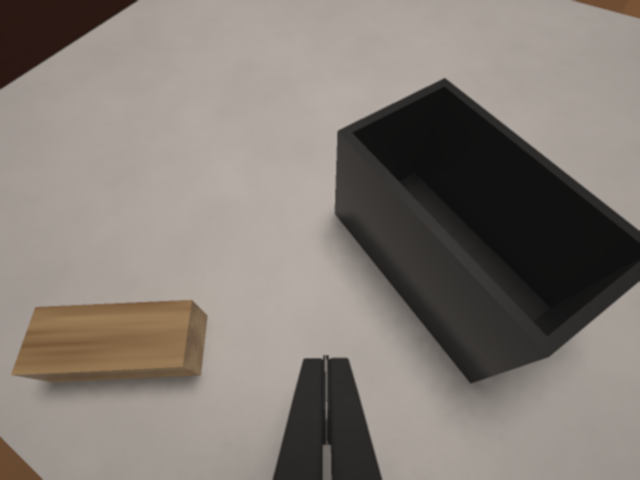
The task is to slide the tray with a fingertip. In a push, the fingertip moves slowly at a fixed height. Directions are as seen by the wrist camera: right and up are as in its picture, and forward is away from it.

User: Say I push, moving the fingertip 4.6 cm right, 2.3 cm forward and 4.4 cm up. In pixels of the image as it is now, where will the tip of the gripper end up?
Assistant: (446, 233)

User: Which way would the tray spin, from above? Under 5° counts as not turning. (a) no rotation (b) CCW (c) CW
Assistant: a
